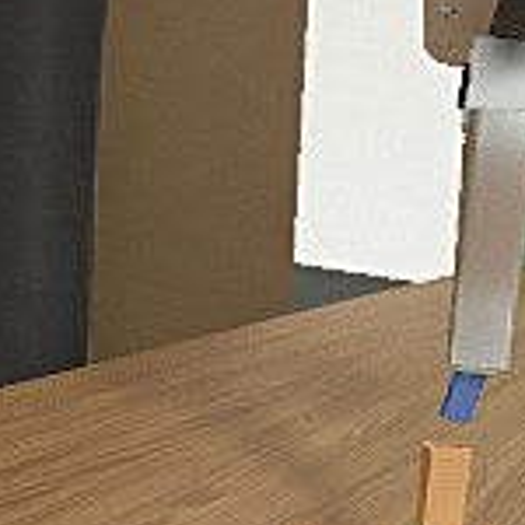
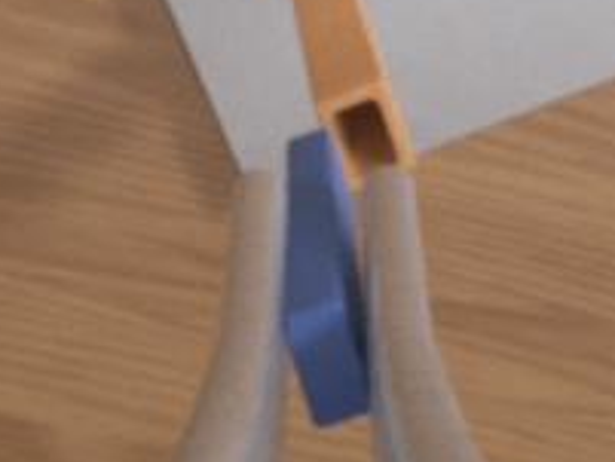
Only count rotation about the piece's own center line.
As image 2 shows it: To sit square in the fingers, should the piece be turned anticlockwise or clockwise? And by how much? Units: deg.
clockwise, 16°

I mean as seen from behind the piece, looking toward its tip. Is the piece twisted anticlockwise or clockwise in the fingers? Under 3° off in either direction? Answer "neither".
anticlockwise

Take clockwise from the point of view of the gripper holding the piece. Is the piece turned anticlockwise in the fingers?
yes
